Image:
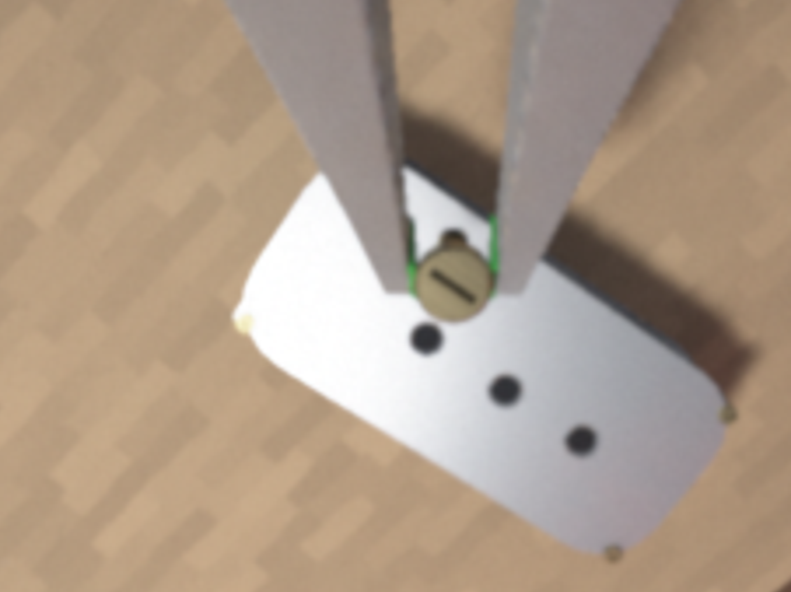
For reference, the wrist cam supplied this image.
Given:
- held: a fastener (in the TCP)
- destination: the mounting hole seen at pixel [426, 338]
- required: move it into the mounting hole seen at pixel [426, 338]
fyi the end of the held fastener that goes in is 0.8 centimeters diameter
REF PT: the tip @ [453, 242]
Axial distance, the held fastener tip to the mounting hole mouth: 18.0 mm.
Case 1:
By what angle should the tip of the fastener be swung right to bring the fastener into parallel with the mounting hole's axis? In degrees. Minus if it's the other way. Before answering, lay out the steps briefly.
Tip at [453, 242]
30 mm back along its center line: [453, 267]
If it were straight, that would be at [453, 267]
The difference has a component of 0.0 px right
At about 4.79 px/mm, that's 0.0 / 4.79 = 0.0 mm
Its tail end leans asin(0.0 / 30) = 0° that way
Answer: 0
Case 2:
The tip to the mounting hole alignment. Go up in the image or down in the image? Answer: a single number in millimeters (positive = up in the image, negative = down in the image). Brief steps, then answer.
Tip at [453, 242], mounting hole at [426, 338]
Gap along the axis ≈ 18.0 mm
Pushed straight in, it lands at [453, 230]
Its miss has a component of 108.4 px up in the image
Scale that way ≈ 3.65 px/mm
Offset = 108.4 / 3.65 = 29.7 mm
Answer: -29.7
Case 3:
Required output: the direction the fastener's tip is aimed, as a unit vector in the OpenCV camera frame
[0.00, -0.27, 0.96]
